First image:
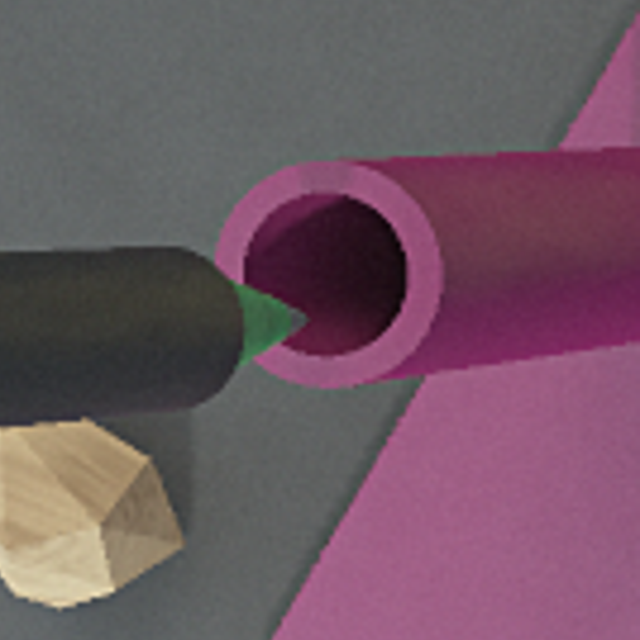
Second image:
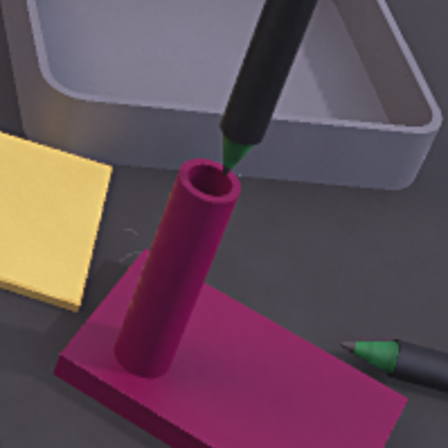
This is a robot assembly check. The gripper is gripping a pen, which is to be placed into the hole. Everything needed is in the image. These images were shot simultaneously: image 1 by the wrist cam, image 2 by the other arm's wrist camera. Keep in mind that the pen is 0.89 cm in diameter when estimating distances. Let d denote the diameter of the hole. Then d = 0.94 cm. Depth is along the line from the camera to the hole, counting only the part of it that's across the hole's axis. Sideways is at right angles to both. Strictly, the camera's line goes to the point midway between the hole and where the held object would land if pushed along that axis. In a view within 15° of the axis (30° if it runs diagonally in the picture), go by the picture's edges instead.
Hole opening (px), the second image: (210, 180)
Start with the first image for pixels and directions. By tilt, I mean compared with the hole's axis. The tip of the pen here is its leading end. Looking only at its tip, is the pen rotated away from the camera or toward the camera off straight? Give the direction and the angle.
Toward the camera, 2°
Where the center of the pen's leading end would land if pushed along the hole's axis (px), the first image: (321, 316)
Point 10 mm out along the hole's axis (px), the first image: (226, 284)
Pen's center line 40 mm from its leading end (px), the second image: (282, 23)
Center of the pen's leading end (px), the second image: (224, 174)
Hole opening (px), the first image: (323, 274)
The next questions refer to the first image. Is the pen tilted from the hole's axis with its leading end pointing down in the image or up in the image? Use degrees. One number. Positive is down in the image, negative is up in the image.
1
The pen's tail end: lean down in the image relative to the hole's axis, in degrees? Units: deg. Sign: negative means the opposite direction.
-1
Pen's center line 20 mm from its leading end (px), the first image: (76, 334)
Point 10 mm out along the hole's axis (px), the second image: (224, 143)
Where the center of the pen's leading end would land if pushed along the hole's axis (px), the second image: (221, 182)
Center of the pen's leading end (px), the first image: (299, 319)
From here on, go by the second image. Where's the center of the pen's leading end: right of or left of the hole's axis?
Right
